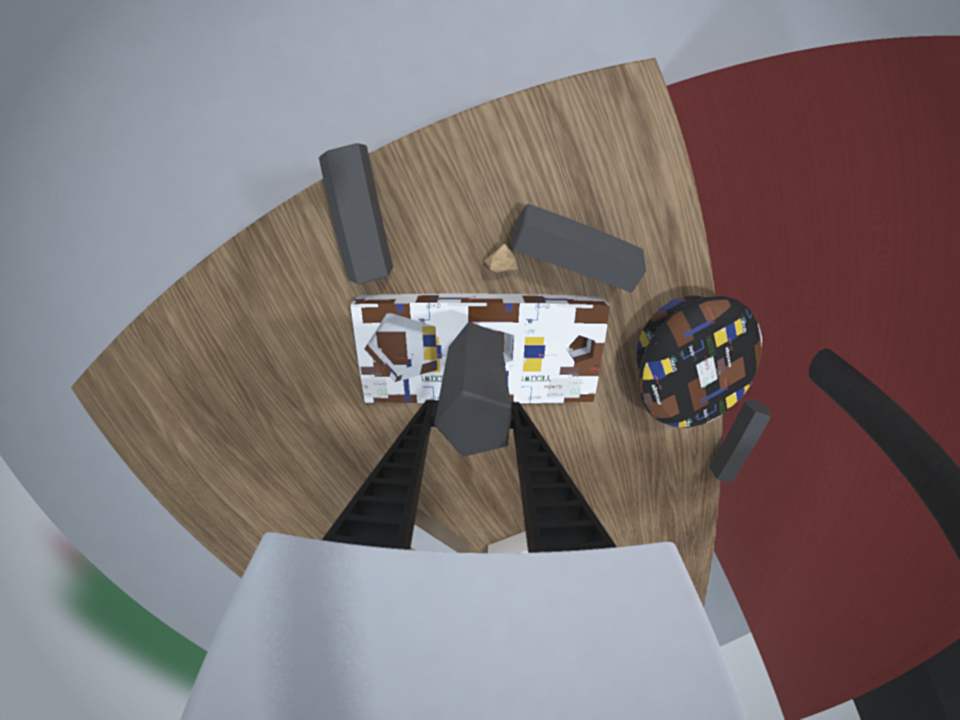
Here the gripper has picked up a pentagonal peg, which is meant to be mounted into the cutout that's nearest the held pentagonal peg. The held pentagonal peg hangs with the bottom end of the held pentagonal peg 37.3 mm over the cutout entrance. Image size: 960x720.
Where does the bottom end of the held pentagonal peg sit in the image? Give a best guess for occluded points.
[476, 346]
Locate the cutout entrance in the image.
[493, 348]
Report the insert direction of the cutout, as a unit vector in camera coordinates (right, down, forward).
[-0.02, -0.47, 0.88]
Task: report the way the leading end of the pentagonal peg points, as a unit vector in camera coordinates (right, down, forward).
[0.00, -0.40, 0.92]
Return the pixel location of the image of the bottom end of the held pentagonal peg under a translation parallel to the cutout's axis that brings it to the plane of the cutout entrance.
[475, 325]
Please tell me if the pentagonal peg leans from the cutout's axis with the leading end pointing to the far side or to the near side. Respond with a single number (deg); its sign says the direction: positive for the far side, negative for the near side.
5
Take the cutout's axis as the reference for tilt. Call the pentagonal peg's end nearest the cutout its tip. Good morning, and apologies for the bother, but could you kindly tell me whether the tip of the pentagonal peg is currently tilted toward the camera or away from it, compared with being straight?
Away
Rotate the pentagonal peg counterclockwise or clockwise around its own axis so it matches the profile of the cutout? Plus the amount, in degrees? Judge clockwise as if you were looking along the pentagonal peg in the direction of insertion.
counterclockwise, 1 degree
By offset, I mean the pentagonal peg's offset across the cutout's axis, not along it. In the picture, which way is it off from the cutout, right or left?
left
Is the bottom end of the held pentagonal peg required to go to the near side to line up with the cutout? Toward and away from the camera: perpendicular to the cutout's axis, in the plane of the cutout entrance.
no
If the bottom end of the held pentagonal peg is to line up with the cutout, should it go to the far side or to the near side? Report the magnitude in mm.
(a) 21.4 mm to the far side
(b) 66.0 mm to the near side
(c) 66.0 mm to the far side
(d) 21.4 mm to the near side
a
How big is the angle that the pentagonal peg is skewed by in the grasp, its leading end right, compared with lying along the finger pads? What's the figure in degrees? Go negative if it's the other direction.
0
